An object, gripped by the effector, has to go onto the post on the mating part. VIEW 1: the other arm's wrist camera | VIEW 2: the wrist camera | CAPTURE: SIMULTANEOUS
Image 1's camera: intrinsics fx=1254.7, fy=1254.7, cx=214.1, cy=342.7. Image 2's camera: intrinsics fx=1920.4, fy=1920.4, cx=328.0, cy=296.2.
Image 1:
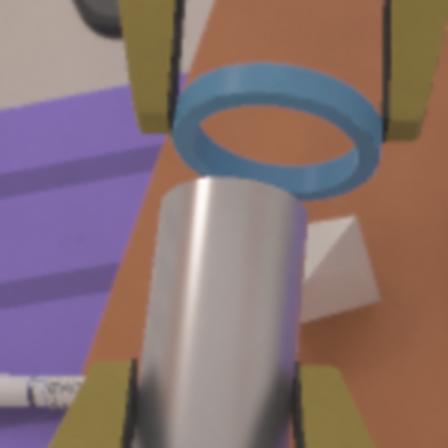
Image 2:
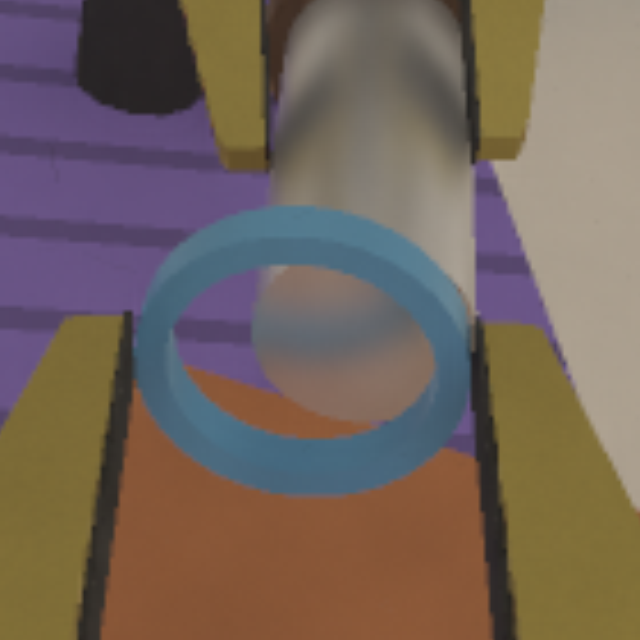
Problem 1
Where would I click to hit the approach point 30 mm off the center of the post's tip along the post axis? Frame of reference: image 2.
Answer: [354, 556]
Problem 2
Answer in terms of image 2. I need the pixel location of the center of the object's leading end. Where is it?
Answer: [306, 339]
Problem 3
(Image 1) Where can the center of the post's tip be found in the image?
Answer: [234, 213]
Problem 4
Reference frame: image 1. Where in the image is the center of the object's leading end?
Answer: [274, 152]
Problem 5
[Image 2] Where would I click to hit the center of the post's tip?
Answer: [364, 336]
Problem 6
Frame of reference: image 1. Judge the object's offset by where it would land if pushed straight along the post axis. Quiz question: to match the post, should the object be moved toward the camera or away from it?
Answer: Away from it
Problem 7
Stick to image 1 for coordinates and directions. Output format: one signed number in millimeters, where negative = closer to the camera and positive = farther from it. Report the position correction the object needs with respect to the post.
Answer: 5.7
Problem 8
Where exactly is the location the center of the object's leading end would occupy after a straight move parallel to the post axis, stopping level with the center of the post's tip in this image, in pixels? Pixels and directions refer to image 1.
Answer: [270, 198]
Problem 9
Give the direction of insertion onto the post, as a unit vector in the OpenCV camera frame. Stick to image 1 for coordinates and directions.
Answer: [-0.10, 0.93, -0.35]
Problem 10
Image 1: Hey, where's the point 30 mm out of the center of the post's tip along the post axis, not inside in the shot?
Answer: [252, 41]
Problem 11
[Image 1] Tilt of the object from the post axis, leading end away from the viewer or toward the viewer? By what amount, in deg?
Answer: toward, 0.7°
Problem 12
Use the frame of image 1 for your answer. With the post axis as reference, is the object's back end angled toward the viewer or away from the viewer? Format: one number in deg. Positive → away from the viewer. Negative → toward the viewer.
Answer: 0.7
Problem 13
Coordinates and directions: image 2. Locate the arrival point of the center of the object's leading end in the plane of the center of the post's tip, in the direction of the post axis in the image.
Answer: [310, 289]
